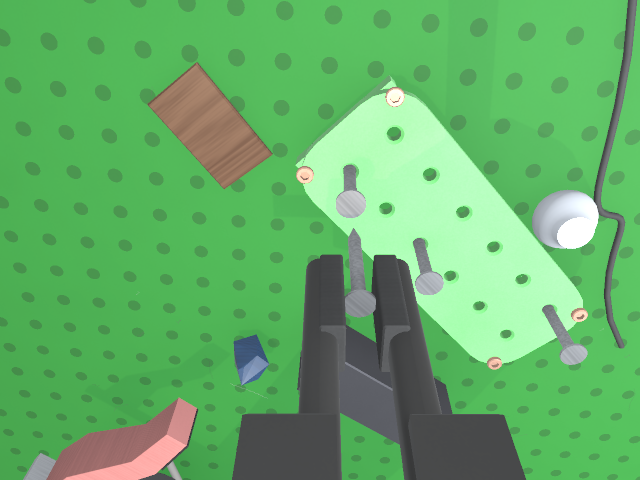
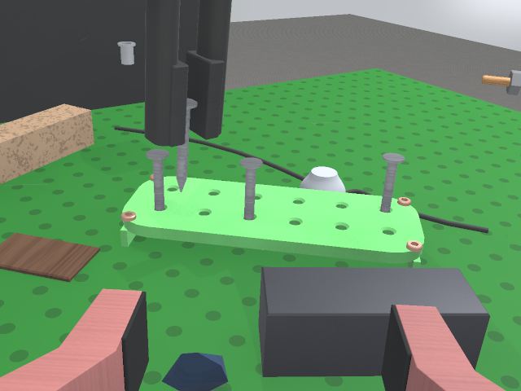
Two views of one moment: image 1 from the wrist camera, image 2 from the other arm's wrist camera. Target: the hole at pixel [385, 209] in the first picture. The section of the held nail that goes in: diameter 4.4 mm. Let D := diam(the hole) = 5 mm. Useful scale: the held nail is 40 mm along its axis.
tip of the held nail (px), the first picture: (353, 228)
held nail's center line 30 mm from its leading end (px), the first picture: (357, 283)
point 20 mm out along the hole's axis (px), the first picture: (390, 236)
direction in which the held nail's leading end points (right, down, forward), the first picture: [0.00, -0.57, 0.82]
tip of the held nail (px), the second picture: (181, 191)
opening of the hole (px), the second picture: (204, 211)
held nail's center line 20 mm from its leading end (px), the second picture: (182, 148)
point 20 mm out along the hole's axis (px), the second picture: (204, 170)
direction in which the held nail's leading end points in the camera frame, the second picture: [-0.11, 0.87, 0.47]
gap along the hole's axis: 13.6 mm
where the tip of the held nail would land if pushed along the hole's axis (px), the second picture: (181, 220)
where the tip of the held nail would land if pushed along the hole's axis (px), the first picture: (352, 211)

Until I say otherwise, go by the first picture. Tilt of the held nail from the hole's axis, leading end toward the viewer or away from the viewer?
toward

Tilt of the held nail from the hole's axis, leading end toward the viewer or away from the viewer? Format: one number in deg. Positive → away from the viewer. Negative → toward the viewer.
-4

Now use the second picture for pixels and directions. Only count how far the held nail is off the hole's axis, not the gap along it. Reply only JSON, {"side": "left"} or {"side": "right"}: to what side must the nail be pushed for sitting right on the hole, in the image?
{"side": "right"}

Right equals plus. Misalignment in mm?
-9.8 mm
